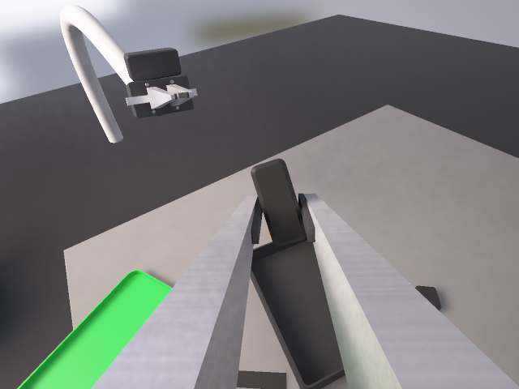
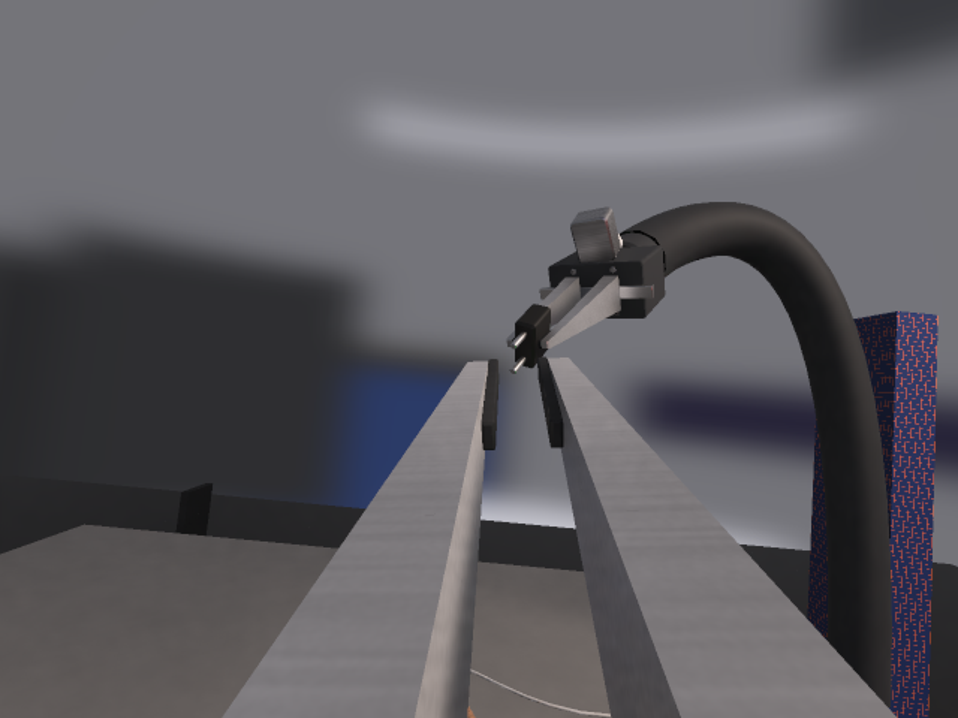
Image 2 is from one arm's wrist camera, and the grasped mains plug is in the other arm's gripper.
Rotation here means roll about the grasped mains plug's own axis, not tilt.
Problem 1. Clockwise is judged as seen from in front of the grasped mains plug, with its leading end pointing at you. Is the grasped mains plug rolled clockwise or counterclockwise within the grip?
clockwise
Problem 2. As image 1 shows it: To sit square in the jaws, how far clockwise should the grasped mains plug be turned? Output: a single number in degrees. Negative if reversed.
+15
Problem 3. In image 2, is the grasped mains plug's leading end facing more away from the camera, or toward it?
toward
